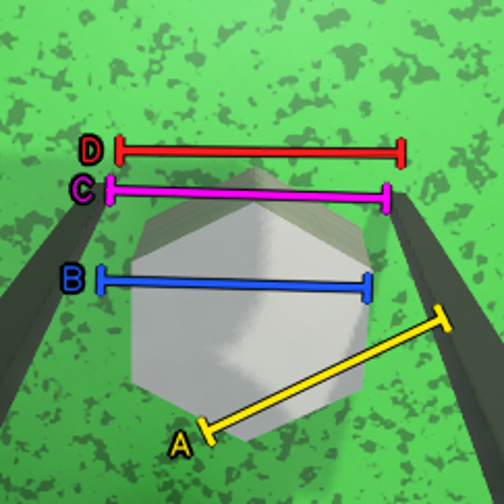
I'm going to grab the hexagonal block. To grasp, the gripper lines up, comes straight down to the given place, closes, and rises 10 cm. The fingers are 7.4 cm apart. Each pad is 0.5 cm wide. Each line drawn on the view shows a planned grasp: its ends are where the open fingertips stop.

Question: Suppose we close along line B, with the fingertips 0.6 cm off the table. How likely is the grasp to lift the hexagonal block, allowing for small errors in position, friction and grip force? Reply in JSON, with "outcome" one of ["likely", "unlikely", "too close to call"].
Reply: {"outcome": "likely"}
